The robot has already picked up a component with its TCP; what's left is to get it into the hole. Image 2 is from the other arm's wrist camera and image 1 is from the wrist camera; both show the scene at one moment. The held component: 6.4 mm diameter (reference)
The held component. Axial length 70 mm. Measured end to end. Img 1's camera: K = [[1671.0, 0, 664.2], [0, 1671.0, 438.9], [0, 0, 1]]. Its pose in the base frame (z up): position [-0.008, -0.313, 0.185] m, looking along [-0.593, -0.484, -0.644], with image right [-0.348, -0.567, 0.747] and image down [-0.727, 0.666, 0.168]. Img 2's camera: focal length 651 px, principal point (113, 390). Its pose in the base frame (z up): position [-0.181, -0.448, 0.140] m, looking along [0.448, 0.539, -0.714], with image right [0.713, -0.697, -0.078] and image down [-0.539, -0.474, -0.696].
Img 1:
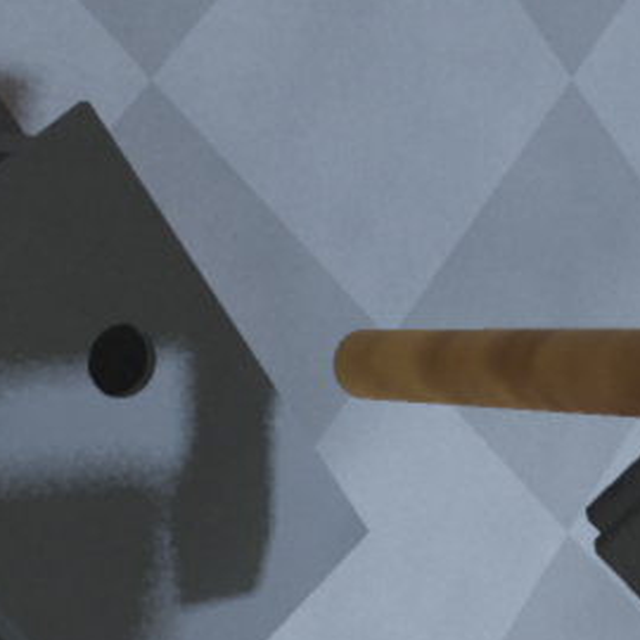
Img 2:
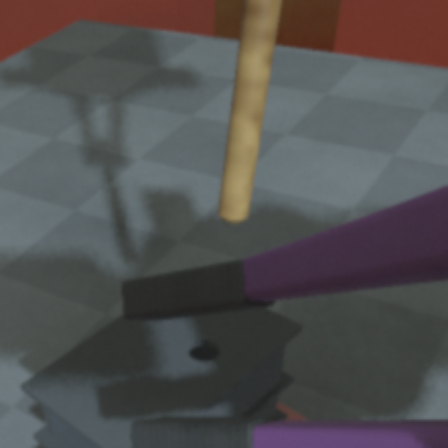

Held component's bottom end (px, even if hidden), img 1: (360, 364)
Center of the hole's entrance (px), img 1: (122, 361)
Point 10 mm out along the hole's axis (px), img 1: (175, 374)
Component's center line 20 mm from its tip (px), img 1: (477, 368)
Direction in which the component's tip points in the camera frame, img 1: [-0.62, -0.05, 0.78]
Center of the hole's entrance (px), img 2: (203, 350)
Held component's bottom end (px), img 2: (232, 218)
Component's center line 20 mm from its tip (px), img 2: (246, 116)
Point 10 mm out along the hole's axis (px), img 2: (204, 319)
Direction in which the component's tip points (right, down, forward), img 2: [-0.03, 0.82, 0.57]
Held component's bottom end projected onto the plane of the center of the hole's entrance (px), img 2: (224, 352)
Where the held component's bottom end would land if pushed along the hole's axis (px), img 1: (136, 314)

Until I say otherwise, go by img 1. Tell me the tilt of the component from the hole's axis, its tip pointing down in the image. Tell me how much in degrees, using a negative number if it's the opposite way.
5

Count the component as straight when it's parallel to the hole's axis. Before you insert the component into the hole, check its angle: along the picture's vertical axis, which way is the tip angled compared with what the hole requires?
Down

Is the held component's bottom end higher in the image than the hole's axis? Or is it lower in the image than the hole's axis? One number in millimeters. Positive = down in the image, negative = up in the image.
-5

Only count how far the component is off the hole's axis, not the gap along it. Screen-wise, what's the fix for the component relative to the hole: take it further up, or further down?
Take it further down on the screen.

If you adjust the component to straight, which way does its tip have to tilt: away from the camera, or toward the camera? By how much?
Toward the camera, 12 degrees

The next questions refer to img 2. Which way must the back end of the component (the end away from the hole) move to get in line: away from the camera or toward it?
Toward it

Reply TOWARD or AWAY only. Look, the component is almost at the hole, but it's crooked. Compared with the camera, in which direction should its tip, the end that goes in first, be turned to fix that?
AWAY
